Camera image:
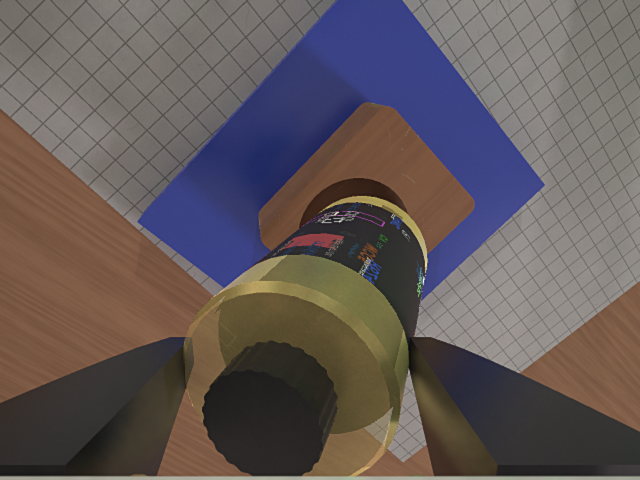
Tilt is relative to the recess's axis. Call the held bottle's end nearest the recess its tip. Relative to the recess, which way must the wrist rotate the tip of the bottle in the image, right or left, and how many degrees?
Left, 26 degrees
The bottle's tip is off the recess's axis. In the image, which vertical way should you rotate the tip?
Up
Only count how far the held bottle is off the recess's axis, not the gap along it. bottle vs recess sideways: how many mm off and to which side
2.5 mm, left
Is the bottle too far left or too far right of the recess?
left
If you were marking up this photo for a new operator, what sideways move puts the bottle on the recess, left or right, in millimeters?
Right, 2.5 mm
